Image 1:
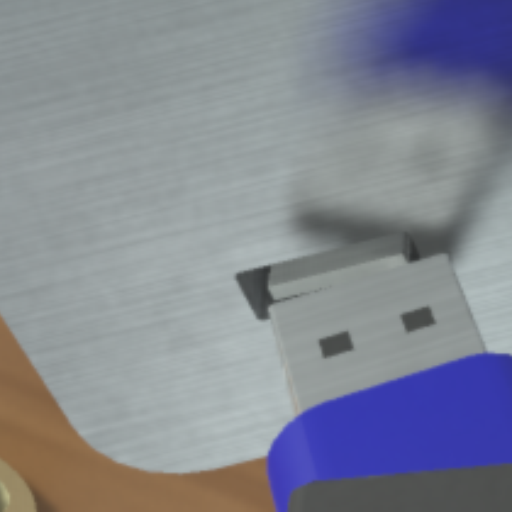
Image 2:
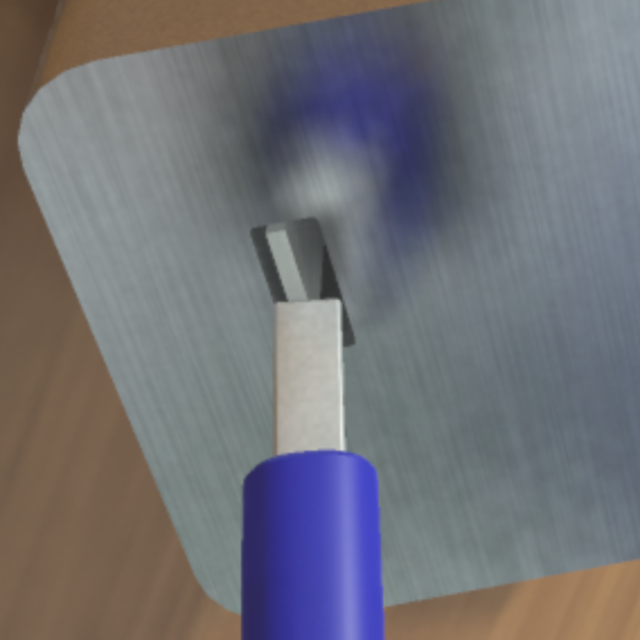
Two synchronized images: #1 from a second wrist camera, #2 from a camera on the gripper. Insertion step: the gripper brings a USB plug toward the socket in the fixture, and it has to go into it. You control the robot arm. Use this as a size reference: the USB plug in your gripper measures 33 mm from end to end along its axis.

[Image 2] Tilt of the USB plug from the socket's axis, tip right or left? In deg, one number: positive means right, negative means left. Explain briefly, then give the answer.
Tip at (309, 342)
20 mm back along its center line: (314, 625)
If it were straight, that would be at (292, 573)
The difference has a component of 27.5 px right
At about 16.46 px/mm, that's 27.5 / 16.46 = 1.7 mm
Its back end leans asin(1.7 / 20) = 5° that way, so its tip points left
Answer: -5
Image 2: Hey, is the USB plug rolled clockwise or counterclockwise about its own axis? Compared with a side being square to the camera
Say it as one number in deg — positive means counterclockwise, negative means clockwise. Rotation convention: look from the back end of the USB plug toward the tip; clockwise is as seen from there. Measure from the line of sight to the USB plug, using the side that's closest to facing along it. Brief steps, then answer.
Across its tip, its midline runs from (277, 345) to (342, 340)
Square to the camera, that would run from (277, 344) to (342, 340)
So it's rolled about 1° counterclockwise
Answer: 1
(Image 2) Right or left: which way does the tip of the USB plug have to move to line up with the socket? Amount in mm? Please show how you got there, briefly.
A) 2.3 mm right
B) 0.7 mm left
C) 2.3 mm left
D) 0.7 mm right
Tip at (309, 342), socket at (304, 288)
Gap along the axis ≈ 3.0 mm
Pushed straight in, it lands at (312, 313)
Its miss has a component of 9.8 px right
Scale that way ≈ 14.27 px/mm
Offset = 9.8 / 14.27 = 0.7 mm
Answer: B
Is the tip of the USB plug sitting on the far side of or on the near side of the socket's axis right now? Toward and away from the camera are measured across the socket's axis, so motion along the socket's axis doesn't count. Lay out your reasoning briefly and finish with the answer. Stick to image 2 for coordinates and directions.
Image 2: tip at (309, 342), socket at (304, 288)
Image 1: tip at (362, 301), socket at (332, 276)
Let g be the gap along the axis, d the offset away from image 2's camera, and s the offset to the right in image 2
s ≈ 0.7 mm
In image 2 it looks 3.7 mm out along the axis: 0.66 g + 0.75 d = 3.7
In image 1 it looks 2.2 mm across the axis (right is positive): 0.99 d - 0.14 s = 2.2
Solving: g = 3.0 mm, d = 2.3 mm
Answer: Far side
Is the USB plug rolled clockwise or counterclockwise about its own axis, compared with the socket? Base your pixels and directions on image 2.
Clockwise
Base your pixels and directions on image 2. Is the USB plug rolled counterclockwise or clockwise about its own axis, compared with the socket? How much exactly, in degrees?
Clockwise, 12°
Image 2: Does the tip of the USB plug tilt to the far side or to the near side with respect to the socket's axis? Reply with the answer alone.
Near side
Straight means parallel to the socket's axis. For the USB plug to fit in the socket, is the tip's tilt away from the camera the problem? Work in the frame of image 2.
No
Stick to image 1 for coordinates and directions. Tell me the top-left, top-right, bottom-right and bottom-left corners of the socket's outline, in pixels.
(232, 274), (408, 230), (431, 279), (258, 321)
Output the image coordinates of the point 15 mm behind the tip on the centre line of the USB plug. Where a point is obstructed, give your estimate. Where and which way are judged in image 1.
(416, 459)
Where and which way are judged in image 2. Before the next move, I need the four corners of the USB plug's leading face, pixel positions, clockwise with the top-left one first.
(273, 300), (340, 296), (343, 381), (280, 386)
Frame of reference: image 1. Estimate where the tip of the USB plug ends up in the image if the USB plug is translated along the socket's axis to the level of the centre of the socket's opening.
(366, 268)
